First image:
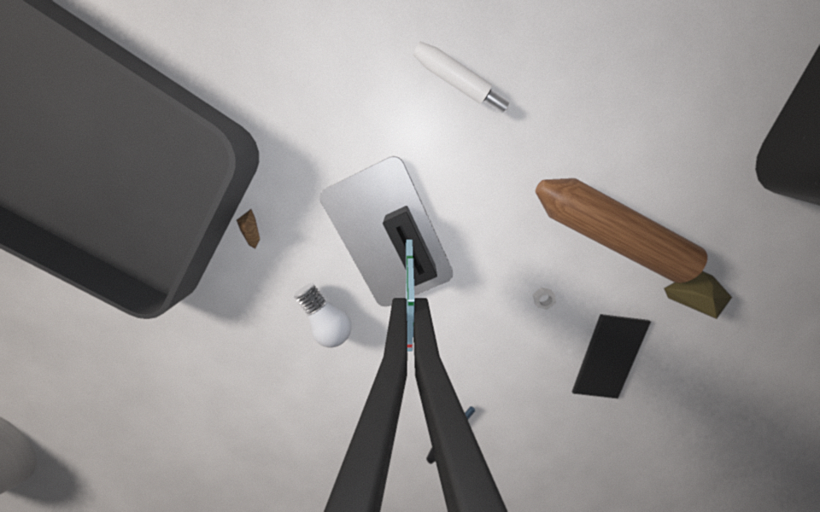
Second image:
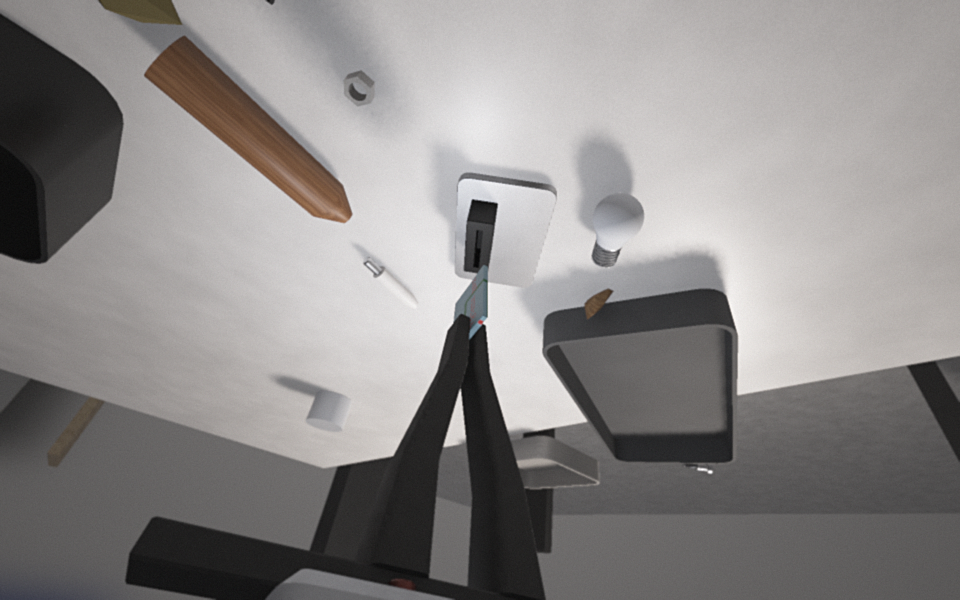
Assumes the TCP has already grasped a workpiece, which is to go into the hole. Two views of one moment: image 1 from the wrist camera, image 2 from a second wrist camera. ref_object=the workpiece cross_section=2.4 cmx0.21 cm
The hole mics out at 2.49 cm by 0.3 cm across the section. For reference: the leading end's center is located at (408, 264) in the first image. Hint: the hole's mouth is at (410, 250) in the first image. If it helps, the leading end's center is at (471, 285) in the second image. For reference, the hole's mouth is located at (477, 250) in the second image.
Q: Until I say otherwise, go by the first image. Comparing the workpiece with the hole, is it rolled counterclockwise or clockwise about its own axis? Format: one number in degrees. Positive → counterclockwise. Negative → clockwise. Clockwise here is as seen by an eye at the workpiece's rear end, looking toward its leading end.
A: -26
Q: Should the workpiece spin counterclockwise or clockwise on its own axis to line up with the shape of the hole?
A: counterclockwise
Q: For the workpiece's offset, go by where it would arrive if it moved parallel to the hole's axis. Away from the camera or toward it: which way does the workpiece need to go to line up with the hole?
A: away
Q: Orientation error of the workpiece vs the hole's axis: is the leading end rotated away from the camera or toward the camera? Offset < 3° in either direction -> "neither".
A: toward
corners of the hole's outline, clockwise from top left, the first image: (395, 227), (401, 224), (425, 272), (419, 275)
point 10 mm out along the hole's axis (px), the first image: (410, 258)
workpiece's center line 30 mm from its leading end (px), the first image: (410, 323)
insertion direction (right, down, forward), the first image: [0.01, -0.34, 0.94]
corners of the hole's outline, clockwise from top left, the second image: (476, 229), (483, 230), (479, 268), (472, 267)
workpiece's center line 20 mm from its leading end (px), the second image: (469, 316)
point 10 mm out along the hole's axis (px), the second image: (474, 266)
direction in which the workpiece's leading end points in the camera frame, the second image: [0.02, -0.62, 0.79]
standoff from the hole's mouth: 20 mm
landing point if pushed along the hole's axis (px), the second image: (477, 251)
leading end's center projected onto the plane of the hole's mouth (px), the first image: (409, 248)
